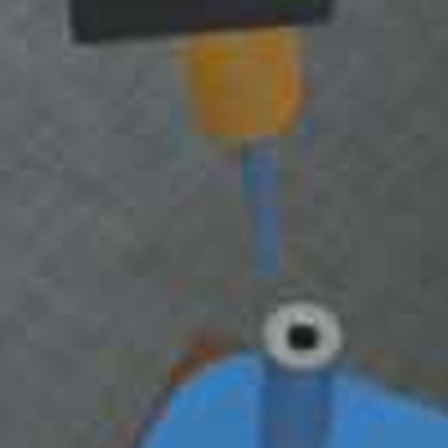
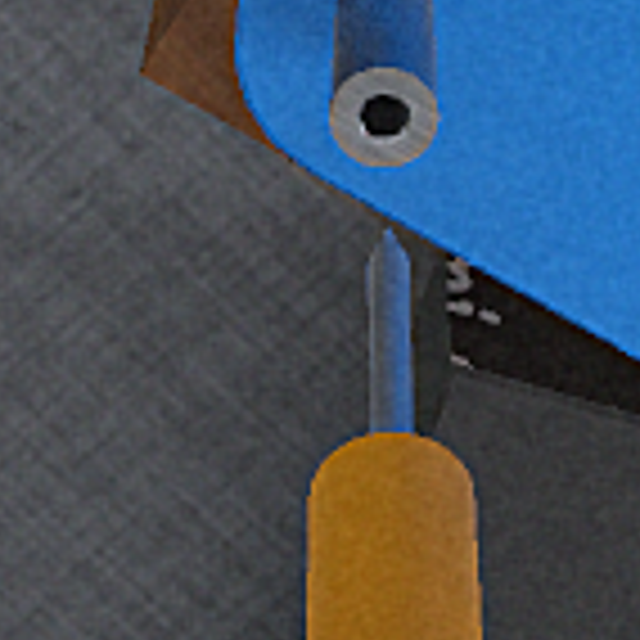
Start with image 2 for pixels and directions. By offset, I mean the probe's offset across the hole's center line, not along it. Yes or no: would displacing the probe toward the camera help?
Yes
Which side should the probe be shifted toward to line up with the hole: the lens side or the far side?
the lens side
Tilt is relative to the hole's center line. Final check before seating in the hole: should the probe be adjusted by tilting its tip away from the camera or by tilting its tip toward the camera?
It should be adjusted by tilting its tip 7° away from the camera.
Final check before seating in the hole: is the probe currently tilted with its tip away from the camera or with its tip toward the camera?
It is tilted with its tip 7° toward the camera.
